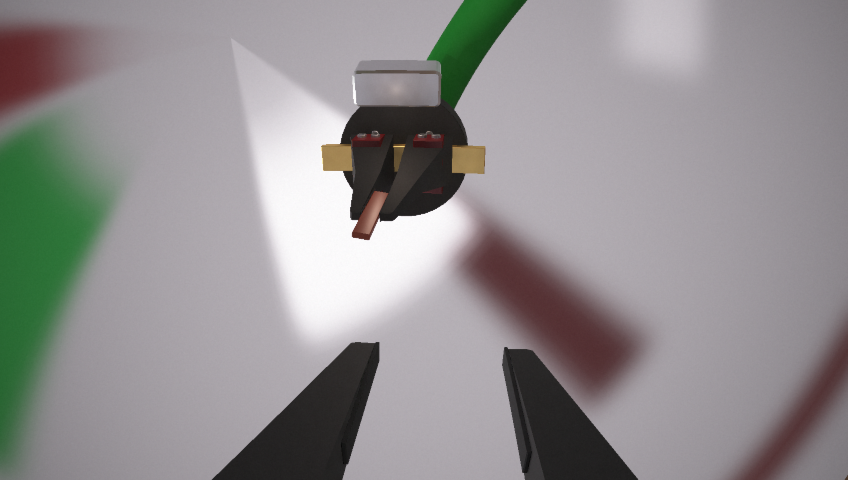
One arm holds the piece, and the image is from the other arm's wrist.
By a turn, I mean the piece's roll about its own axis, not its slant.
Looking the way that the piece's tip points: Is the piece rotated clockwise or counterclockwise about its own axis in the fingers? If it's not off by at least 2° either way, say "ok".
Counterclockwise
